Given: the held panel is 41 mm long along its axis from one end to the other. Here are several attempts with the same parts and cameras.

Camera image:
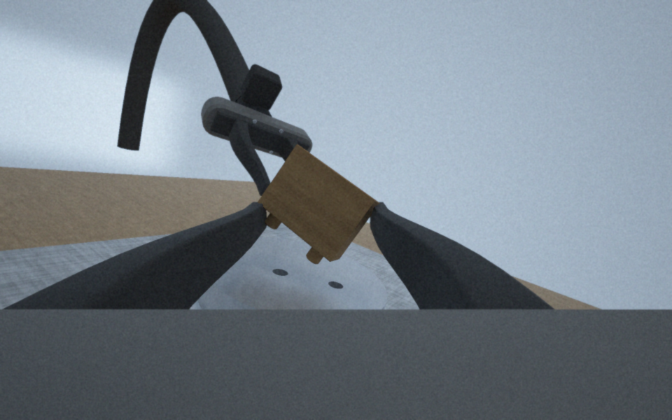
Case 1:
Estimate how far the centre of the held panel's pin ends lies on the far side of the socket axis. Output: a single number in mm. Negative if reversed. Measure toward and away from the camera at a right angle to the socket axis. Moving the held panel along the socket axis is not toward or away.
5
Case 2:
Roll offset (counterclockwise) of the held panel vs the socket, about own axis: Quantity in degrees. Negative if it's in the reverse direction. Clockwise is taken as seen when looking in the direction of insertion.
-21
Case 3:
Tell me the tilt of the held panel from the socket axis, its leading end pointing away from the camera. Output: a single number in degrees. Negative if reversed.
-2
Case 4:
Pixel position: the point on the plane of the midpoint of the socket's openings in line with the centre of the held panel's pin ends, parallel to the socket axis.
(284, 269)

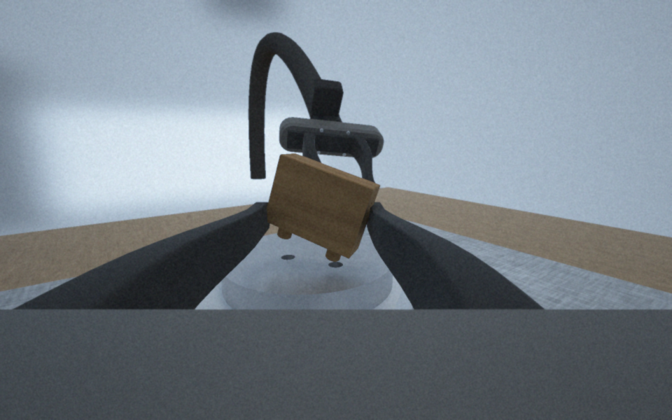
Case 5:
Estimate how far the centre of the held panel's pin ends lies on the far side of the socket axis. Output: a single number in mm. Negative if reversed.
-6
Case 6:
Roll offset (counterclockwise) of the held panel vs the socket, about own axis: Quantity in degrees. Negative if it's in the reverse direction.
2
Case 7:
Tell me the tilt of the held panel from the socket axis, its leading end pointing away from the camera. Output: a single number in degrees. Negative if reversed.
7
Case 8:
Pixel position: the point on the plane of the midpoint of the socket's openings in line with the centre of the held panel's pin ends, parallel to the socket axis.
(307, 265)

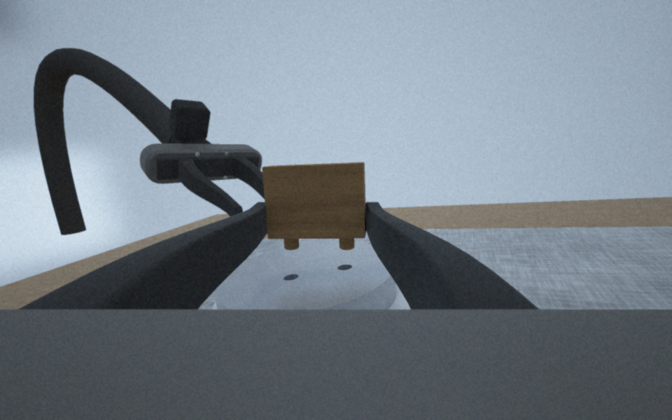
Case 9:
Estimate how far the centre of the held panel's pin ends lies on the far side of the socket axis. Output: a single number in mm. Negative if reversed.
-2
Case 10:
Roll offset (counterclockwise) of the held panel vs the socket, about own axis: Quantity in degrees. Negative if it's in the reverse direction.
-18
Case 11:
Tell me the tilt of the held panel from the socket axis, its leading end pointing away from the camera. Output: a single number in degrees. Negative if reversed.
-1
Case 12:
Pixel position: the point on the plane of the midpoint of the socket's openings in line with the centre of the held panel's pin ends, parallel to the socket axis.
(322, 273)

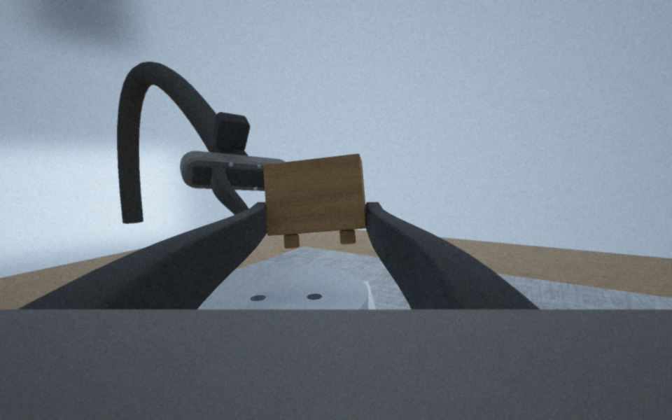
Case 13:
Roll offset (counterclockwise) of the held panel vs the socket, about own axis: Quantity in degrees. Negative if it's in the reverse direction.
-9
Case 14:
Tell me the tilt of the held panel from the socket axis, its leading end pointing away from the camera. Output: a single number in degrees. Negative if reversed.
-12
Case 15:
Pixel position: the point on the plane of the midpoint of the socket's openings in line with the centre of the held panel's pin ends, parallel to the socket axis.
(321, 296)

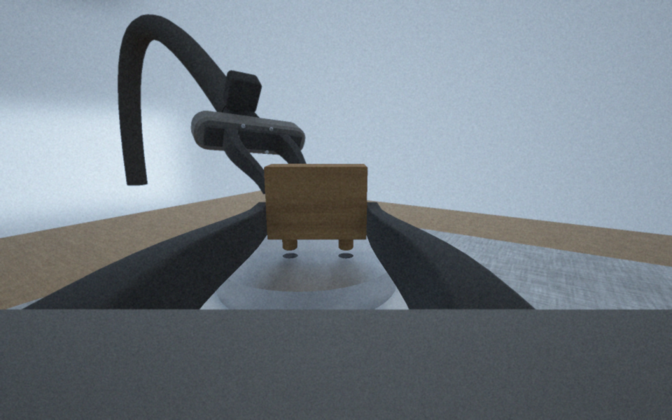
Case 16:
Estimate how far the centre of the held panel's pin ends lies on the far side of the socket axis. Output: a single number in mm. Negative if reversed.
0
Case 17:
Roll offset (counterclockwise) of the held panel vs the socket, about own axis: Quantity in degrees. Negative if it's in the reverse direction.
0
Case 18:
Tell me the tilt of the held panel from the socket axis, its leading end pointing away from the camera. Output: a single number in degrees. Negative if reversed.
0
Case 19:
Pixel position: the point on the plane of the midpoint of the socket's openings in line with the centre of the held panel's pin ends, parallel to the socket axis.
(318, 255)

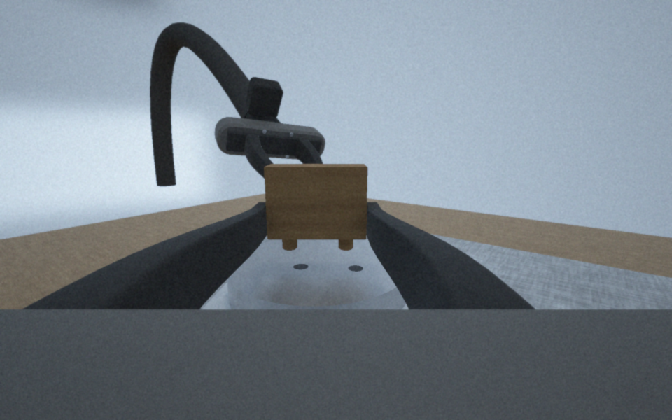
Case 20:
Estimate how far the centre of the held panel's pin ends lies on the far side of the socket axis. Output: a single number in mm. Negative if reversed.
0
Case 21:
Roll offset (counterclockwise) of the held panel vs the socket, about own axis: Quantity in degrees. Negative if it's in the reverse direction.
4
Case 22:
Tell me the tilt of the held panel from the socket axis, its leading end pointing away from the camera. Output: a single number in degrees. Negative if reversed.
0
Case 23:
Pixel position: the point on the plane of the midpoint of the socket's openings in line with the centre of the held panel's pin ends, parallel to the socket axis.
(318, 267)

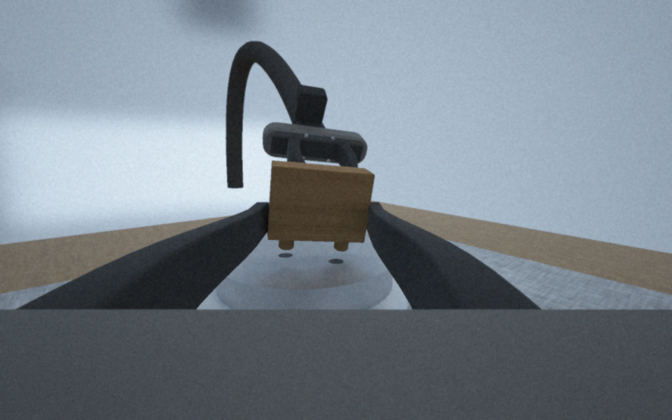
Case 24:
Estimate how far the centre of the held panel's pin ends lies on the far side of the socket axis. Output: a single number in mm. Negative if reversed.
-2
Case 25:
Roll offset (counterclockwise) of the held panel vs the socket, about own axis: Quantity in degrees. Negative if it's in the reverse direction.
30
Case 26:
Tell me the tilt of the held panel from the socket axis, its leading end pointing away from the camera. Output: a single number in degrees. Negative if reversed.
7
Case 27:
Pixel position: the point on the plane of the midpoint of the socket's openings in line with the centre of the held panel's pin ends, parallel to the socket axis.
(313, 259)

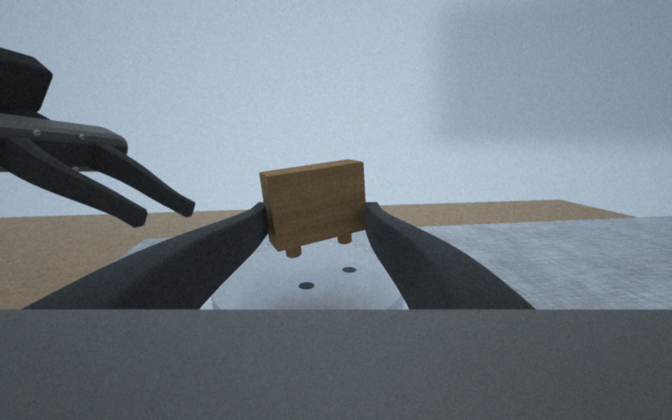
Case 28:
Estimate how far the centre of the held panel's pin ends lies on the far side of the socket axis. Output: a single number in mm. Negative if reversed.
5
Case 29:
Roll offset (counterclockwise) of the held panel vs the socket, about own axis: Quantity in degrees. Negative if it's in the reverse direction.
-16
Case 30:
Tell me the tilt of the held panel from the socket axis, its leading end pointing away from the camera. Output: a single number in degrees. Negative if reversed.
4
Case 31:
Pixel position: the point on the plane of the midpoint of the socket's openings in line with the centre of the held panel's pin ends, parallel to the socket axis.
(320, 273)
